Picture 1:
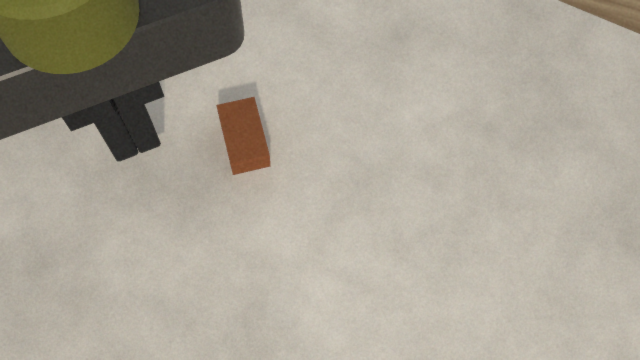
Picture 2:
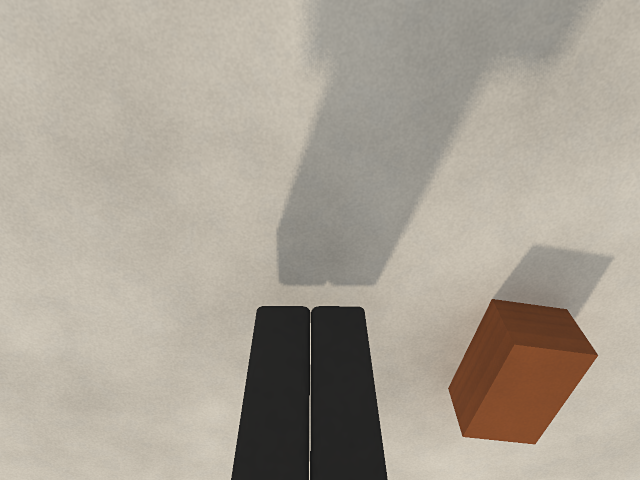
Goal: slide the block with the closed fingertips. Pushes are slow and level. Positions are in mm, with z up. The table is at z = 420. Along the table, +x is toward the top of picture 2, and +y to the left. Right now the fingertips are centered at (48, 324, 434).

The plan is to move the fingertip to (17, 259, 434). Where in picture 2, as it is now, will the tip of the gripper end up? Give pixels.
(532, 409)

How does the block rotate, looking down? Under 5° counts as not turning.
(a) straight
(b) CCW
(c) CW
b
